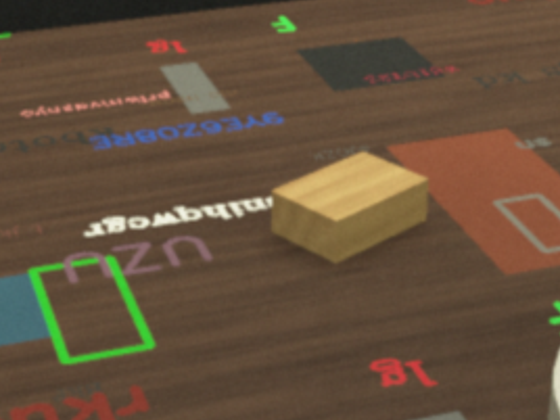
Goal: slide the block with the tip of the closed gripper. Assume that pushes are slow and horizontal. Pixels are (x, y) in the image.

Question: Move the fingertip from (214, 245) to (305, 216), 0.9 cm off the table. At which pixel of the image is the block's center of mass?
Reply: (350, 205)

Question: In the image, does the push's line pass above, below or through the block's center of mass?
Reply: Through it

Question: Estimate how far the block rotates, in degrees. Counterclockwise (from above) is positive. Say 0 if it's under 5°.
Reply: 0
